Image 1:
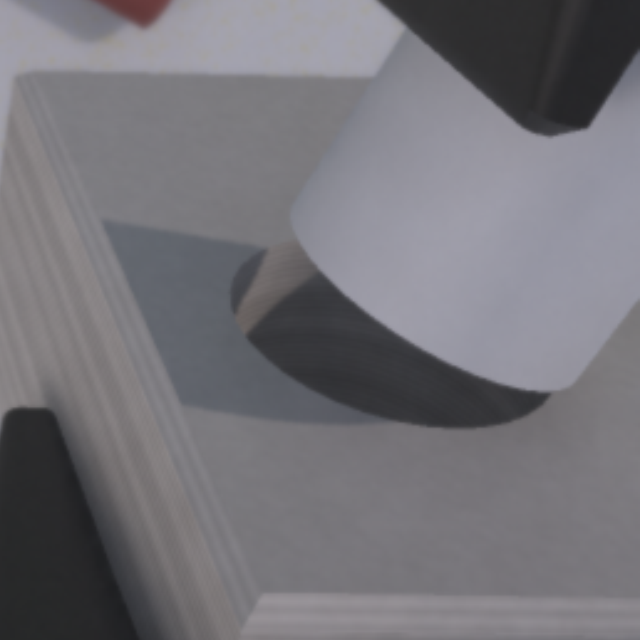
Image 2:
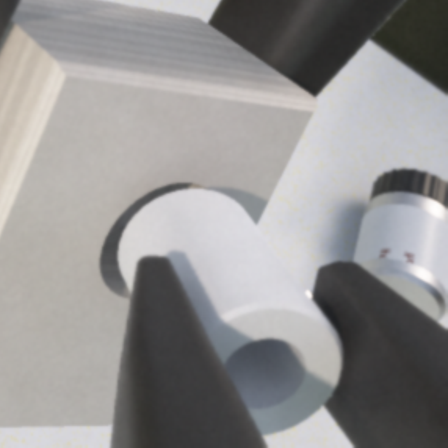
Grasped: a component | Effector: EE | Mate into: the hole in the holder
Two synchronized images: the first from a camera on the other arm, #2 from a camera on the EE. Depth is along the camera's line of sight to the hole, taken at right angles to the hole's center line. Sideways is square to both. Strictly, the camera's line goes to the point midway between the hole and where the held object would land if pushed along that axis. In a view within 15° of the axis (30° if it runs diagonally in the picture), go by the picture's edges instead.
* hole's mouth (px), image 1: [389, 325]
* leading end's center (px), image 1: [431, 285]
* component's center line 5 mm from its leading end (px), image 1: [486, 206]
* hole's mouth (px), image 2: [161, 242]
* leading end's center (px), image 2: [186, 249]
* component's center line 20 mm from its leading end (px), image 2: [261, 371]
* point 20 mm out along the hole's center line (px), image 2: [283, 367]
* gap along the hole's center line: 4.0 mm
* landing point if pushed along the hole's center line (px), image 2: [165, 227]
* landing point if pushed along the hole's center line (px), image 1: [413, 349]
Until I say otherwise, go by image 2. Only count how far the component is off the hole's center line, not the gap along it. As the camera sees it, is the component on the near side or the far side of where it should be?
the near side
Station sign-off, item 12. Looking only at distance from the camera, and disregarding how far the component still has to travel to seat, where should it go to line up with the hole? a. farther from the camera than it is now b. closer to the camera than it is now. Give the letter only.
a
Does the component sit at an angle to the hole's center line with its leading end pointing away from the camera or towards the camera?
away
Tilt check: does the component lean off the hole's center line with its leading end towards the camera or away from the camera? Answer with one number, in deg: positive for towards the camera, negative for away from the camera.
-16
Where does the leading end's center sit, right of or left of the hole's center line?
right
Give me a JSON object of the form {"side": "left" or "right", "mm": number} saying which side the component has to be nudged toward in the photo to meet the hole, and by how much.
{"side": "left", "mm": 1.4}
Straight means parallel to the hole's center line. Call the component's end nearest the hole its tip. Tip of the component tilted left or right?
Right
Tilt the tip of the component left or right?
Left
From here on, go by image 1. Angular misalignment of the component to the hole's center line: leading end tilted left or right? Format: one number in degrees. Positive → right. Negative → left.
-16
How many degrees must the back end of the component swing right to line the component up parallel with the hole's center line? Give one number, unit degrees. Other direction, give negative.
-16
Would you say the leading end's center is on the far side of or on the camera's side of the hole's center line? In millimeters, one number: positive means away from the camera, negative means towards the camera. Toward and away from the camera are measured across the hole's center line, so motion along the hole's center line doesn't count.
-1.4
